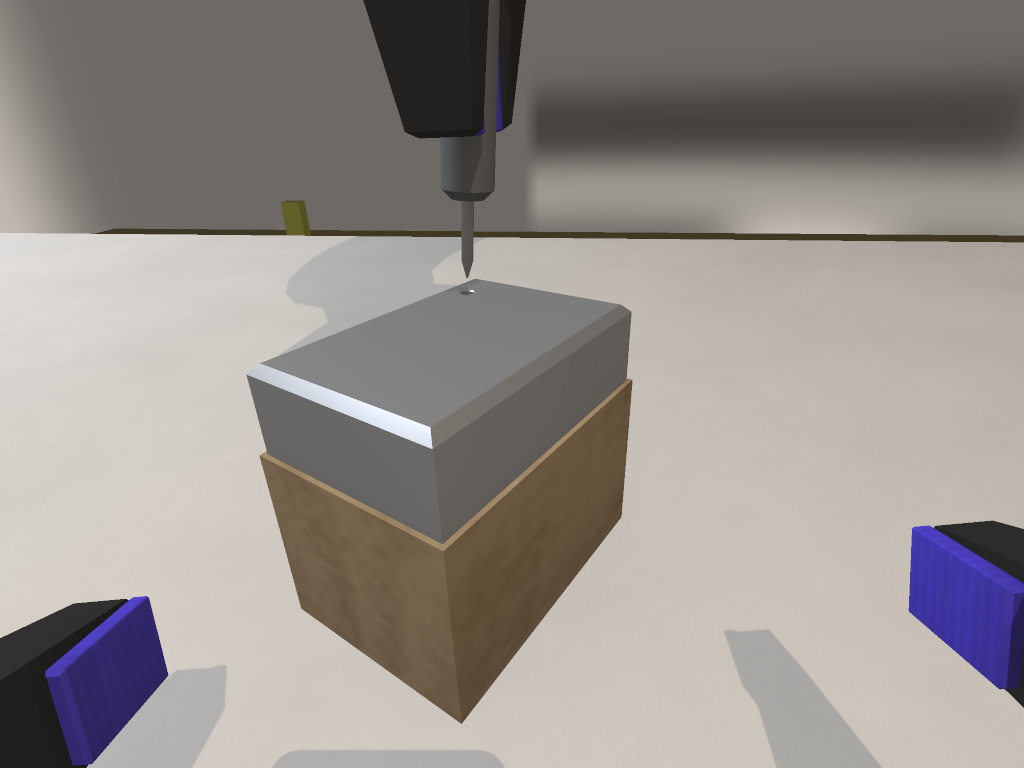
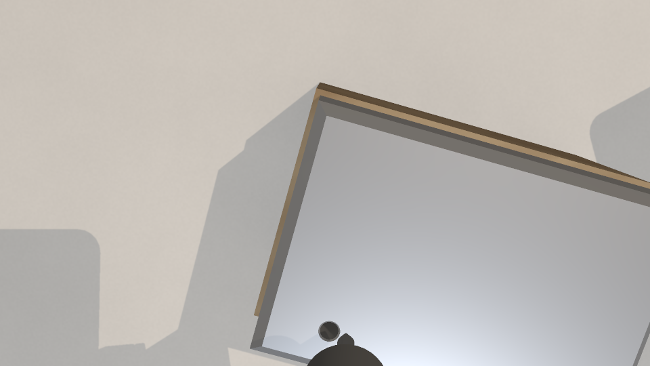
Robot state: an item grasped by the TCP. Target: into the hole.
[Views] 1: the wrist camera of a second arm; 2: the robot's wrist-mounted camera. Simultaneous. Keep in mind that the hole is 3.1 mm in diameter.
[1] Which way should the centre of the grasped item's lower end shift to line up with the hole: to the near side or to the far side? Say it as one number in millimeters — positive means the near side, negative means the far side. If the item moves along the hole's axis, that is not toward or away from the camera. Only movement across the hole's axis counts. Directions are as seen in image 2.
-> -1.3
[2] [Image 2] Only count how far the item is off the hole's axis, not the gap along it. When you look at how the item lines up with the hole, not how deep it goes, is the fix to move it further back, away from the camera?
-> Yes
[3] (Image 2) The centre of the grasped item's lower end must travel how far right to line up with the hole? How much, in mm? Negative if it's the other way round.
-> -2.7
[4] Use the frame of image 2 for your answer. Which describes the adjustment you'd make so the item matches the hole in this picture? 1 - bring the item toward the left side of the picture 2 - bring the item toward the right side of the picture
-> 1
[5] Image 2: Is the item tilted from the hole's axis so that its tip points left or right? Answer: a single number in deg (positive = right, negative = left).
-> +1
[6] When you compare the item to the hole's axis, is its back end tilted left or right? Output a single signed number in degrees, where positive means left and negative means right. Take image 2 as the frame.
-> +1
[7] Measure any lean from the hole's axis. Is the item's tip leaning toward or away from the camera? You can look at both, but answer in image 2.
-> It's leaning away from the camera.
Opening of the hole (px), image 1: (467, 292)
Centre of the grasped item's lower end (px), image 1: (467, 277)
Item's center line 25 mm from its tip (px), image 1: (468, 158)
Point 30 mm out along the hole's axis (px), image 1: (458, 153)
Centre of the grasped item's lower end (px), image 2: (345, 334)
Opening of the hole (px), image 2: (329, 331)
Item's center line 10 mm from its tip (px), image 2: (345, 358)
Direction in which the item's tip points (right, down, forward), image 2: [0.04, -0.11, 0.99]
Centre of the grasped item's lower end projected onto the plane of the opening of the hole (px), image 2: (345, 323)
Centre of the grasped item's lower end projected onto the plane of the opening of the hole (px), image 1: (468, 296)
